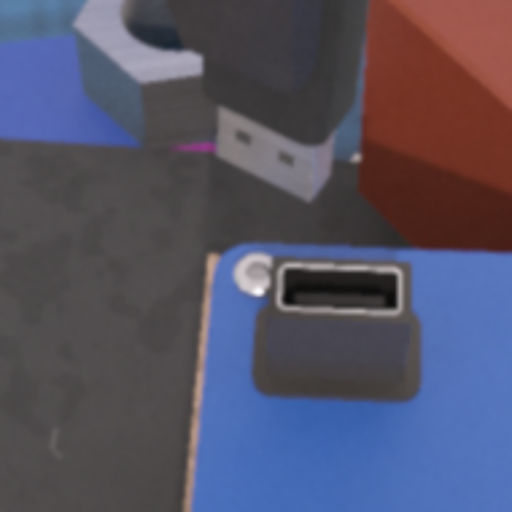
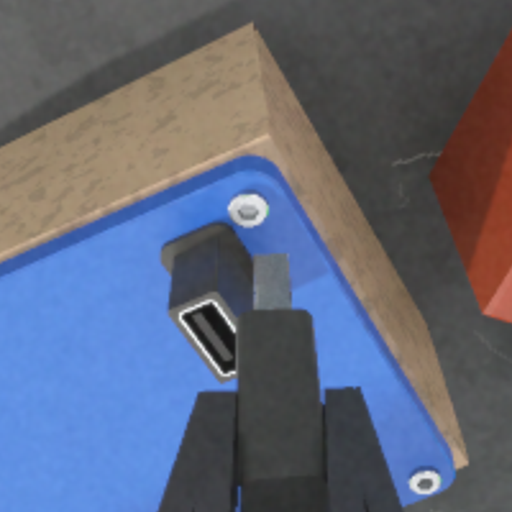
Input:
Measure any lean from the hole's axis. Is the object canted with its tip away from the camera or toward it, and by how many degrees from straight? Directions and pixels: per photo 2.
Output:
Tip toward the camera, 3°

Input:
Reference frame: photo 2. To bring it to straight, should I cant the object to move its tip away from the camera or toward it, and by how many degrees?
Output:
Tip away from the camera, 3°

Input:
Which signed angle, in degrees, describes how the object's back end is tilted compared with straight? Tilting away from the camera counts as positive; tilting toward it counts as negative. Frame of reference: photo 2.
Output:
+3°

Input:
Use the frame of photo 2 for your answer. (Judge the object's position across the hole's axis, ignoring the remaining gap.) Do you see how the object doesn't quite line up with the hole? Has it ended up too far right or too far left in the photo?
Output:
It's ended up too far right.

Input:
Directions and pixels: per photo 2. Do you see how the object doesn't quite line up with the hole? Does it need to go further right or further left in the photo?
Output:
It needs to go further left.

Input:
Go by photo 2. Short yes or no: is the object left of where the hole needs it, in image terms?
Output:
No

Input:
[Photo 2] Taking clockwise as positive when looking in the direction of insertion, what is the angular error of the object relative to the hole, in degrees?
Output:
27°

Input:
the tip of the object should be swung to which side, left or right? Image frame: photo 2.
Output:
right

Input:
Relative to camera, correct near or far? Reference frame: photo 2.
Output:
Far

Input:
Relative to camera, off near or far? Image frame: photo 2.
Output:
Near

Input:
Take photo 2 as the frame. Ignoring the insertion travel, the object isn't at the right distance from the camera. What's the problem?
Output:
It's too close to the camera.
